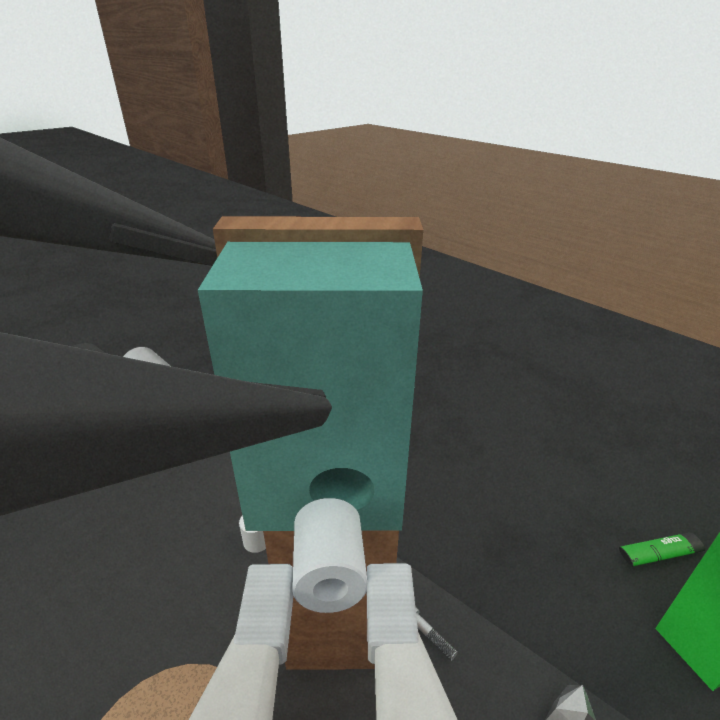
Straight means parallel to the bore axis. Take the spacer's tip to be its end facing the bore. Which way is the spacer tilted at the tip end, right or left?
Left
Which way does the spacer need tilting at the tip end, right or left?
Right
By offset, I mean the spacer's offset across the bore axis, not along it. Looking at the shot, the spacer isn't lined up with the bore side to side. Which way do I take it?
Right
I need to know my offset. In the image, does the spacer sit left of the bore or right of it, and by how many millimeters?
Left of it, 3 mm
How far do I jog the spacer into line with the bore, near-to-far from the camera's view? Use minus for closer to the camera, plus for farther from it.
-5 mm
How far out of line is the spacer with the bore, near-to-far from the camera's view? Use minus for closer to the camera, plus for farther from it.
+5 mm
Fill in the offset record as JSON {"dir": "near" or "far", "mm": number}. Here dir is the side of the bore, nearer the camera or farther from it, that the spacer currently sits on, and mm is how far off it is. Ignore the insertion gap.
{"dir": "far", "mm": 5}
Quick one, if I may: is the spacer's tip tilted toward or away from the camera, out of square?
Away
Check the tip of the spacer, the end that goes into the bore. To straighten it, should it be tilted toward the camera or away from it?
Toward the camera
